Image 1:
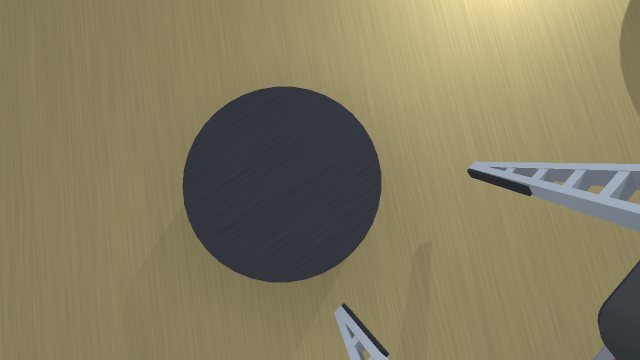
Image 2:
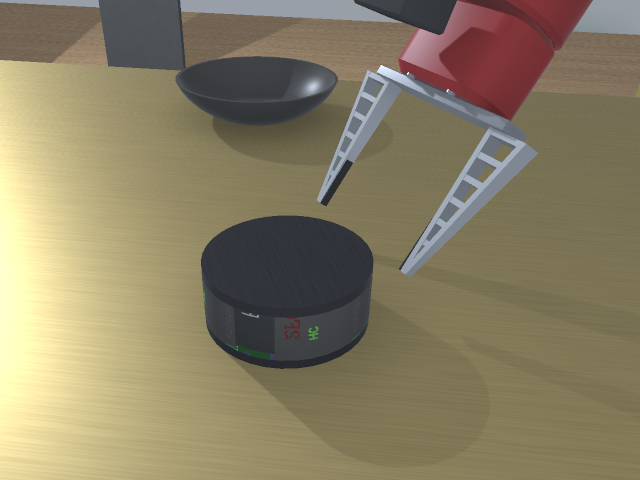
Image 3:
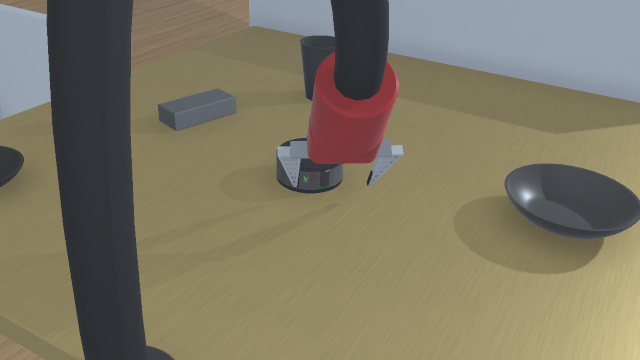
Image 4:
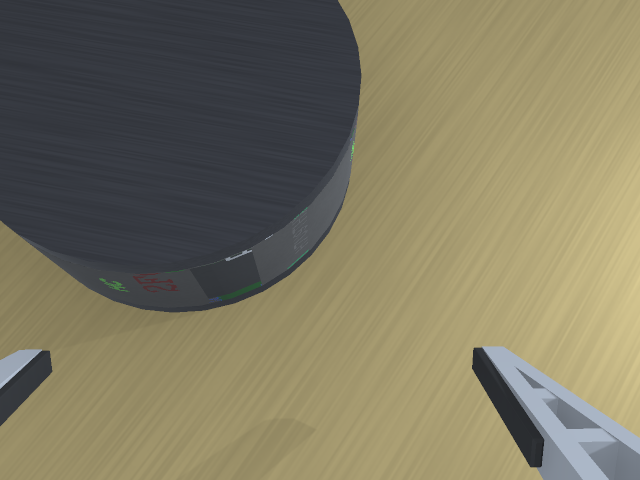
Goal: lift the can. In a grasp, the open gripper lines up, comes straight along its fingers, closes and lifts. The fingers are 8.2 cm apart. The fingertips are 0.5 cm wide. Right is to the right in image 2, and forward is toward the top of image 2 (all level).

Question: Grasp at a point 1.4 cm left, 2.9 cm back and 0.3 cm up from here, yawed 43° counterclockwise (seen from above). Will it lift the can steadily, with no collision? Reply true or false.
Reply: false
